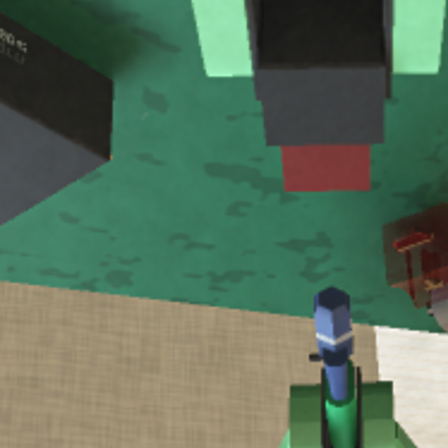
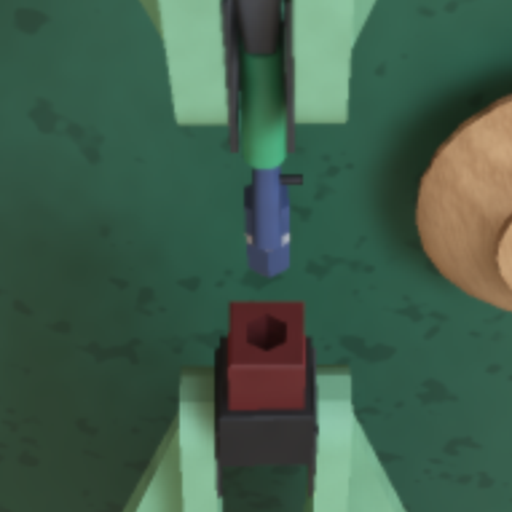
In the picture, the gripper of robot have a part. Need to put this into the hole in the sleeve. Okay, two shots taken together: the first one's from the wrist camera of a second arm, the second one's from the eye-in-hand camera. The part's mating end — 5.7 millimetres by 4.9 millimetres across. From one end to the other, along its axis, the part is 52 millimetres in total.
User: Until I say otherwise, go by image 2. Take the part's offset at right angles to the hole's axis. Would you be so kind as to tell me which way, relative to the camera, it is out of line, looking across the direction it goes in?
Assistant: Toward the camera
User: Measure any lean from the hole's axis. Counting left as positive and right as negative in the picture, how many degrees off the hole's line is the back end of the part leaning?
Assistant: 2°
